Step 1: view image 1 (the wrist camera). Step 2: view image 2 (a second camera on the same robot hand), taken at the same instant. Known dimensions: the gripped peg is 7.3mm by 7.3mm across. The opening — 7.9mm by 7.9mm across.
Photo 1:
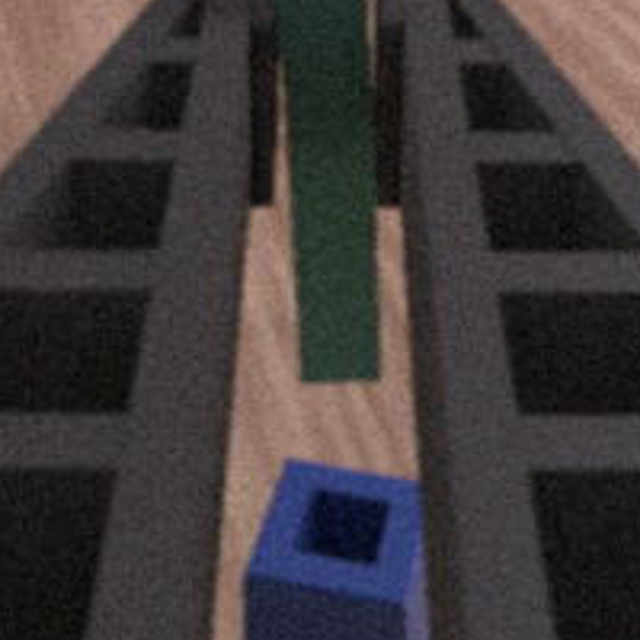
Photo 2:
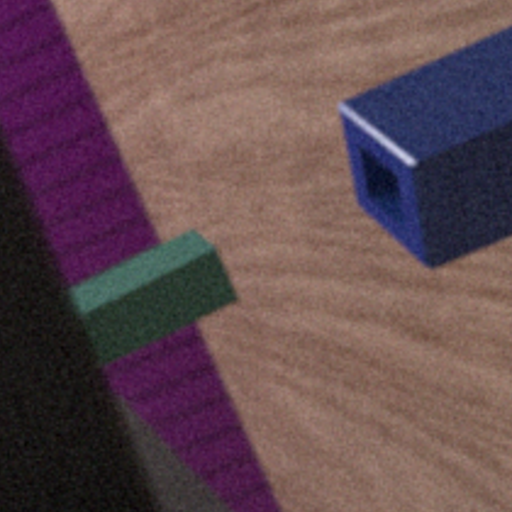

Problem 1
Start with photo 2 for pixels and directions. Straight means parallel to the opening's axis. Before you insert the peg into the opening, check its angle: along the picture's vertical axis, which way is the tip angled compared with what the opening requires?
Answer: Up
